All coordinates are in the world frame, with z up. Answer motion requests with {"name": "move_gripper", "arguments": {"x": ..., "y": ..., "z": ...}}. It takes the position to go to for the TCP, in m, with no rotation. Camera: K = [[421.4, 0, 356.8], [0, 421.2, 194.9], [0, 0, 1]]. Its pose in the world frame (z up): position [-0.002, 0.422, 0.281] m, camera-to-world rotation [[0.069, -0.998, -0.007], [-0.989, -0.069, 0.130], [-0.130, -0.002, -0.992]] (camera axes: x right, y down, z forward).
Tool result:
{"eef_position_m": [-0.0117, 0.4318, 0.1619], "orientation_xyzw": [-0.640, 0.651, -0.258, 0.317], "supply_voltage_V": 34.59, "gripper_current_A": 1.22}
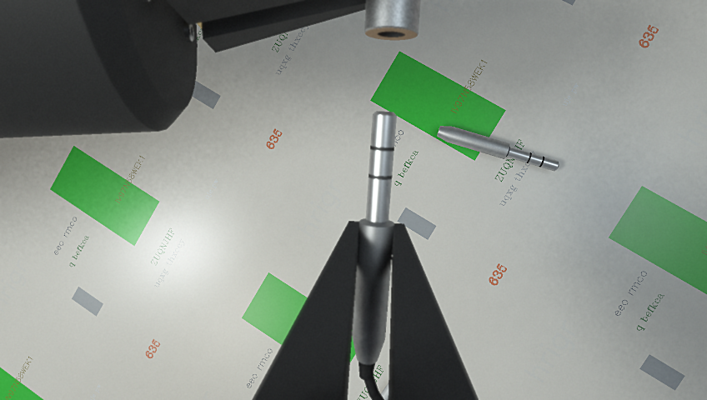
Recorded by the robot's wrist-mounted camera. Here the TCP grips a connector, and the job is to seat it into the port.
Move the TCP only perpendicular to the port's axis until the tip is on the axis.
{"name": "move_gripper", "arguments": {"x": -0.0123, "y": 0.4310, "z": 0.1661}}
